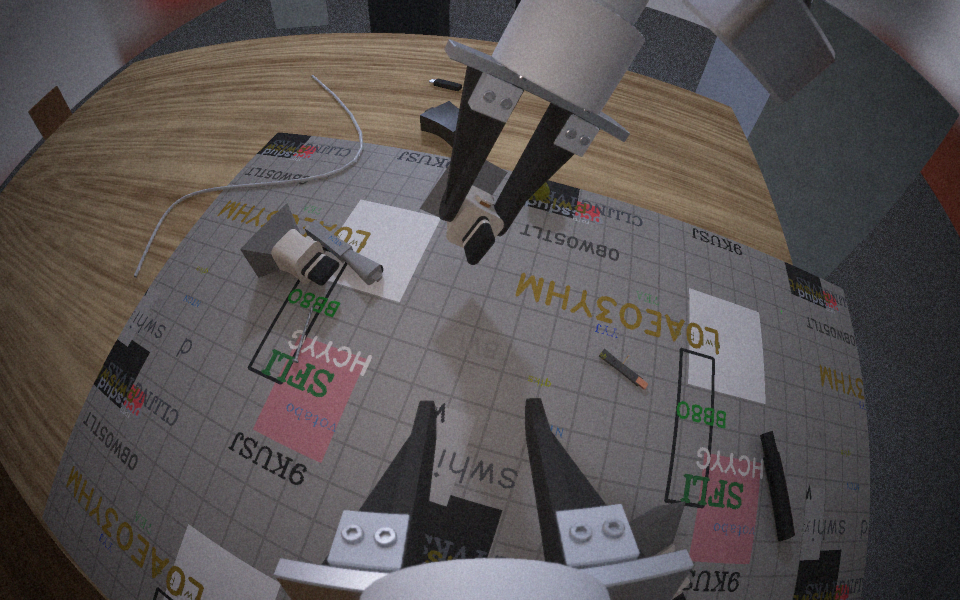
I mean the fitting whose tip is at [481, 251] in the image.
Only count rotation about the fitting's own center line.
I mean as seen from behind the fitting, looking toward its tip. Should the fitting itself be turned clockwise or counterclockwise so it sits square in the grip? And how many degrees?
clockwise, 9°
